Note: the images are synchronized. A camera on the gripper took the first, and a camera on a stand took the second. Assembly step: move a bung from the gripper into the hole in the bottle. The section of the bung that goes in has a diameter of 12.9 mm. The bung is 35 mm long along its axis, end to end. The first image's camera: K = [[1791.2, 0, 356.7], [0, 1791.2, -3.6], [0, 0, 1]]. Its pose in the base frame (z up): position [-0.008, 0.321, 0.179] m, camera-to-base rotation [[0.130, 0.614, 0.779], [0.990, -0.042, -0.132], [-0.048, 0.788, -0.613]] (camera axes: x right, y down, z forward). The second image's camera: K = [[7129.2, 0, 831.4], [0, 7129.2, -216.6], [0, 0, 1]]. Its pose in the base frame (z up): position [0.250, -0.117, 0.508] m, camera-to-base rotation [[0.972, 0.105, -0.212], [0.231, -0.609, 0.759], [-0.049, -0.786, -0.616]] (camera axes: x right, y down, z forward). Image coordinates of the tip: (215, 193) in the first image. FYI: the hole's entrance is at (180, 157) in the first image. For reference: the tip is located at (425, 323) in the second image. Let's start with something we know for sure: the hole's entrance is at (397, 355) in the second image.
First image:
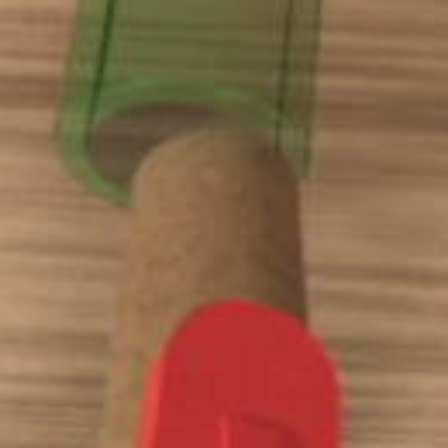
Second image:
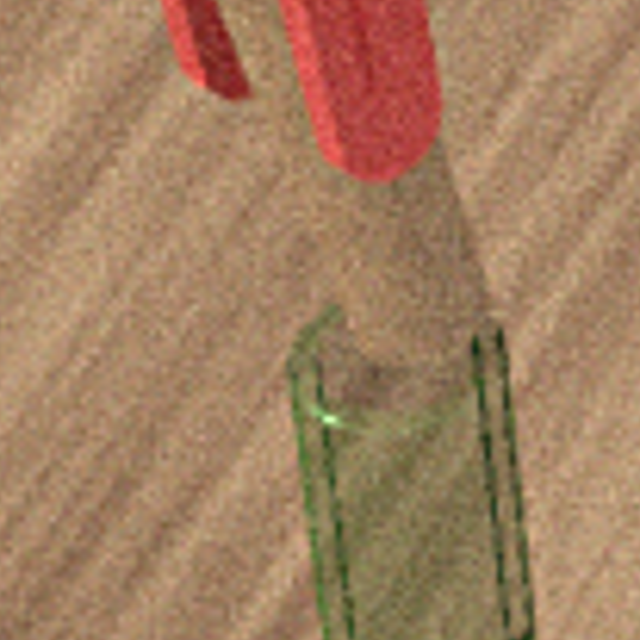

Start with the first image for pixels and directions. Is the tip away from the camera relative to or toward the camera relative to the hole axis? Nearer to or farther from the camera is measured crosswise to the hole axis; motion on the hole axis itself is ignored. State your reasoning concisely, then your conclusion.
The first image: tip at (215, 193), hole at (180, 157)
The second image: tip at (425, 323), hole at (397, 355)
Let g be the gap along the axis, d the offset away from the first image's camera, and s the offset to the right in the first image
s ≈ 2.7 mm
In the first image it looks 2.2 mm out along the axis: 0.85 g + 0.53 d - 0.01 s = 2.2
In the second image it looks 2.4 mm out along the axis: 0.74 g - 0.39 d + 0.55 s = 2.4
Solving: g = 1.9 mm, d = 1.2 mm
Answer: Away

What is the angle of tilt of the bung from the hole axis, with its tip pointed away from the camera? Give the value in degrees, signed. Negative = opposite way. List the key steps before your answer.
If it were straight, the bung would be seen about 59° from end-on
It's seen about 42° from end-on
Its tail end leans 59 - 42 = 17° toward the camera, so its tip points away from the camera
Answer: 17

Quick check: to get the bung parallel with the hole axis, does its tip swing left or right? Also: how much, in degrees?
Right, 3°

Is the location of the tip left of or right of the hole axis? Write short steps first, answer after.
Tip at (215, 193), hole at (180, 157)
Gap along the axis ≈ 1.8 mm
Pushed straight in, it lands at (218, 171)
Its miss has a component of 38.6 px right
Scale that way ≈ 14.12 px/mm
Offset = 38.6 / 14.12 = 2.7 mm
Answer: Right
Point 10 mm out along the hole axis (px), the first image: (164, 283)
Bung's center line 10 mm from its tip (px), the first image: (212, 295)
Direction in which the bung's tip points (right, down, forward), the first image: [-0.05, -0.58, 0.81]
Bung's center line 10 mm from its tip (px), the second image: (388, 222)
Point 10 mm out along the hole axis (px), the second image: (386, 264)
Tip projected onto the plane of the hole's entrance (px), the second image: (427, 339)

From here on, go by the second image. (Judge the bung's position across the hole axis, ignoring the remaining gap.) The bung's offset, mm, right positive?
2.6 mm

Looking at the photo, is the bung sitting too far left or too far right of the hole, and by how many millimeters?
Too far right, 2.6 mm
